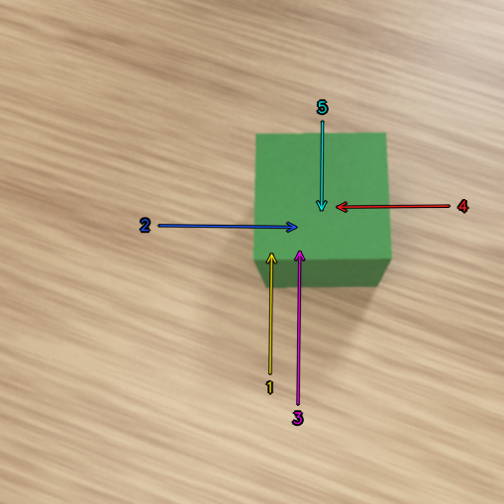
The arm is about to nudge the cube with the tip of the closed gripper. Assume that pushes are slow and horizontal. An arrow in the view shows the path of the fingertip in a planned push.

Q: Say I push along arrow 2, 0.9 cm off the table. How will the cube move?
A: It slides along with almost no turn.
